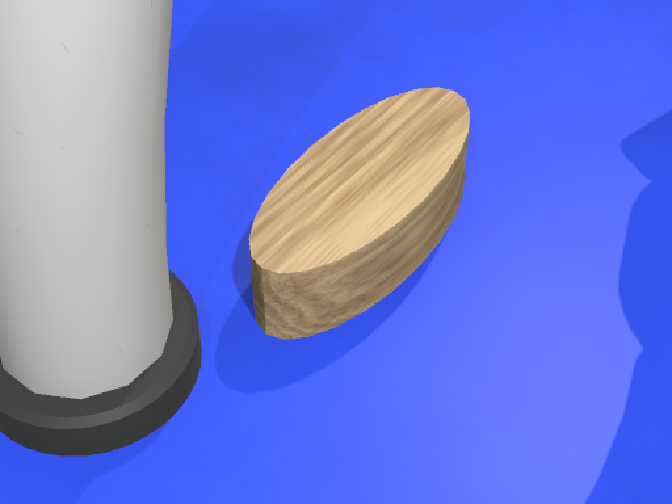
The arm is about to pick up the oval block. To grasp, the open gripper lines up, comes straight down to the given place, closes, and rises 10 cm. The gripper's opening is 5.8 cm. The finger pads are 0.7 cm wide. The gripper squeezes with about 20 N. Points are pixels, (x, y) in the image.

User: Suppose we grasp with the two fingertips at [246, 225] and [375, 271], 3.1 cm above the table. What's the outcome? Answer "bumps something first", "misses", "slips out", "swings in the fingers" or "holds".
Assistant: holds
